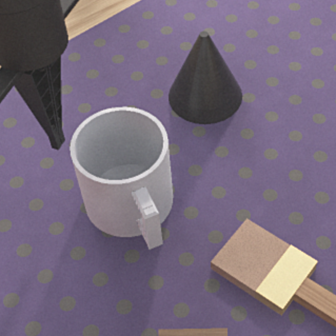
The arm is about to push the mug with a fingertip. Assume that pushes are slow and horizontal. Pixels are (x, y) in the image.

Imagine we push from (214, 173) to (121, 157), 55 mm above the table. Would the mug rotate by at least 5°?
Yes.

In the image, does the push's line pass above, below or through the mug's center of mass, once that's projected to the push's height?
Above it

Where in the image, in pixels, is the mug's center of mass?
(127, 182)

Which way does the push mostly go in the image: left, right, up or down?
left
